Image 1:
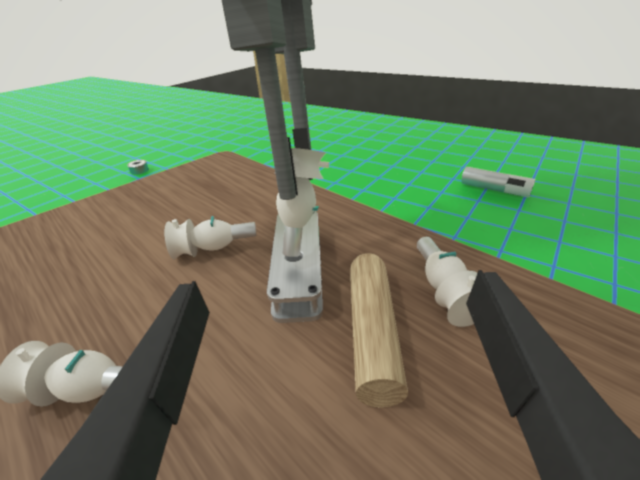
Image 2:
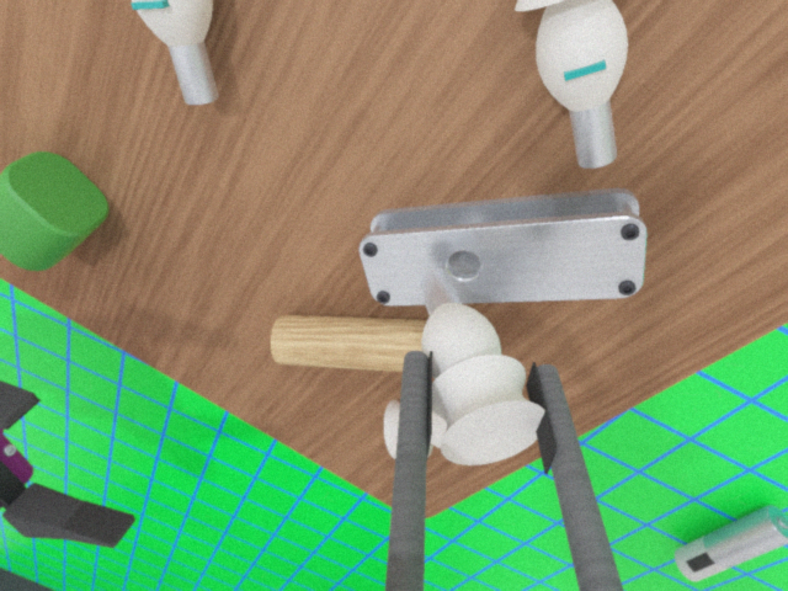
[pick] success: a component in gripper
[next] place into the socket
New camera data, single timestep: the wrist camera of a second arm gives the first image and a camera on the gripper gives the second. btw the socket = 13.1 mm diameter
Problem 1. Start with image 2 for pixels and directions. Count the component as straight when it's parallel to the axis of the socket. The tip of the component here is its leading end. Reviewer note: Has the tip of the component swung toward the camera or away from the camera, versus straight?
The tip has swung 2° toward the camera.
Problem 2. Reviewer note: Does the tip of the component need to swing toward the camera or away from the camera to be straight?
The tip needs to swing 2° away from the camera.
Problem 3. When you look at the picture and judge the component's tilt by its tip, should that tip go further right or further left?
The tip should go further right.
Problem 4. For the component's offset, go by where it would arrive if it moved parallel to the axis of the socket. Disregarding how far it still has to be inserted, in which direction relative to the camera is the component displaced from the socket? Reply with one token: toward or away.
away
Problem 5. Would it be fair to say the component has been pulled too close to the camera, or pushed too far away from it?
pushed
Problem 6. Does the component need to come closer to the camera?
Yes.
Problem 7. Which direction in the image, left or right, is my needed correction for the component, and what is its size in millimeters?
Right, 9.8 mm
